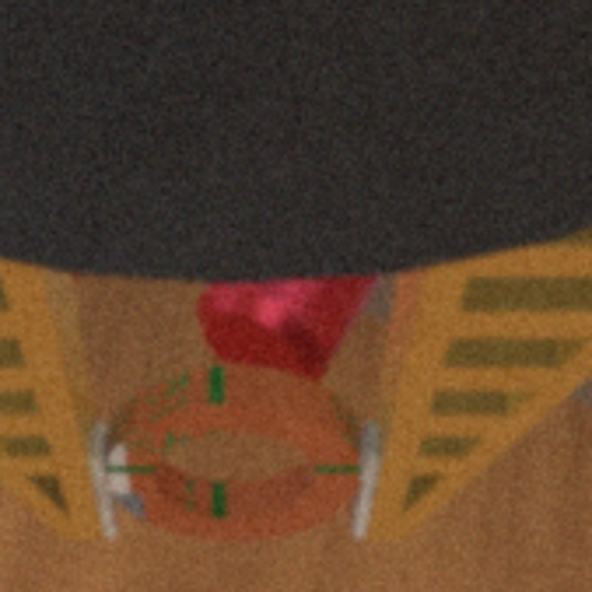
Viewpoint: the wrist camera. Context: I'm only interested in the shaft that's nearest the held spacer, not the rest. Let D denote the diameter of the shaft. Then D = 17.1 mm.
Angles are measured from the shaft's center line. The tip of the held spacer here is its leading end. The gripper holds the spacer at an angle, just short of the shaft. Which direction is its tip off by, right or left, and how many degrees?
Left, 26 degrees

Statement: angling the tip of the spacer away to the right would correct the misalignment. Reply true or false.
true

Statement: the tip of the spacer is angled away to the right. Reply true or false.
false

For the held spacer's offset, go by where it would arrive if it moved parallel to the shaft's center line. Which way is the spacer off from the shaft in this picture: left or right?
right

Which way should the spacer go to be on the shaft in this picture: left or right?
left

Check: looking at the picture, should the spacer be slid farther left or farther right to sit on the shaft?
Farther left

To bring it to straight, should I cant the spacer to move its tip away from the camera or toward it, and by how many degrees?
Tip toward the camera, 13°

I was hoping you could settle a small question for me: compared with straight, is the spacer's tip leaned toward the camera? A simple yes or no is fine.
No
